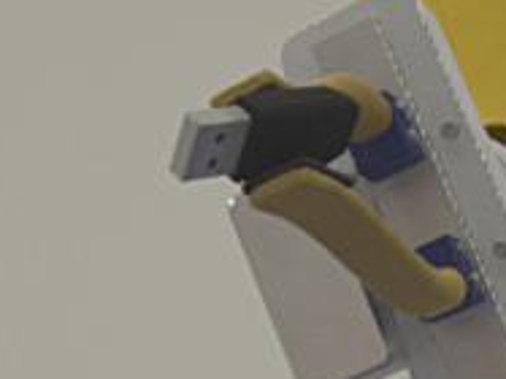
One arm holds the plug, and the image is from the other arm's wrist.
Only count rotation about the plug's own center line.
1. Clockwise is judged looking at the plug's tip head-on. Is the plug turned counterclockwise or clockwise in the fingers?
counterclockwise
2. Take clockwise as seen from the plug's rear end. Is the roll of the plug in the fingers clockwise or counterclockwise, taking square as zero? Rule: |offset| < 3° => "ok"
clockwise
